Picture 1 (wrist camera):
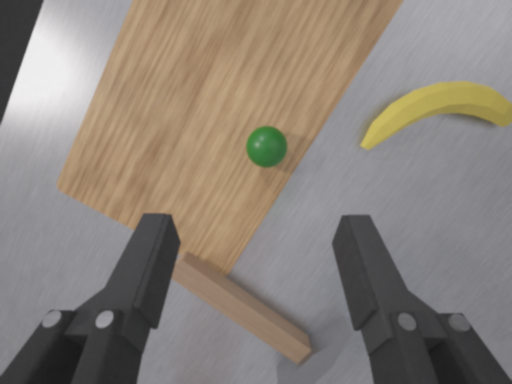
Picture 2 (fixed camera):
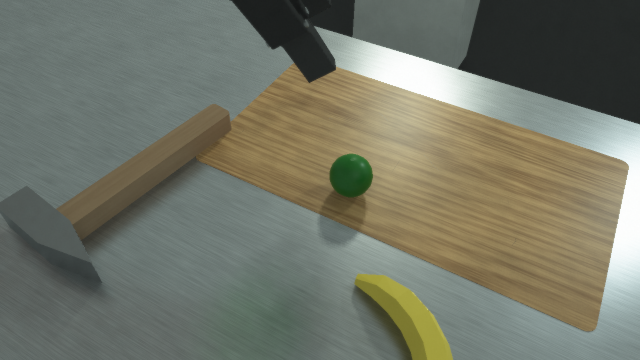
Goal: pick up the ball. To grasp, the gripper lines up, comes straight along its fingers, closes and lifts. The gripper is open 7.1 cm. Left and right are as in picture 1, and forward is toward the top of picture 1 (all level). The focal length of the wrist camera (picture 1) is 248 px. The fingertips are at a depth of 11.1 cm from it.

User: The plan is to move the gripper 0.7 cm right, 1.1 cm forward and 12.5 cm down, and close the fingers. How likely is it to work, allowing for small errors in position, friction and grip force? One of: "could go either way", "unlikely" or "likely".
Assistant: unlikely

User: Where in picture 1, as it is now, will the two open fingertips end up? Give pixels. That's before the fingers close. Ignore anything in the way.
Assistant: (225, 166) and (302, 166)

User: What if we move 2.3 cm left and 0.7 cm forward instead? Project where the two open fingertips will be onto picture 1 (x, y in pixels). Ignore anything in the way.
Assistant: (123, 214) and (284, 215)

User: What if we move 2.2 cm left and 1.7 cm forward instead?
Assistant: (122, 190) and (287, 191)

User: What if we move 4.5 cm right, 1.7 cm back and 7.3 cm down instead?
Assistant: (268, 213) and (363, 213)

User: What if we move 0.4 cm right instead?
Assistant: (185, 228) and (345, 229)
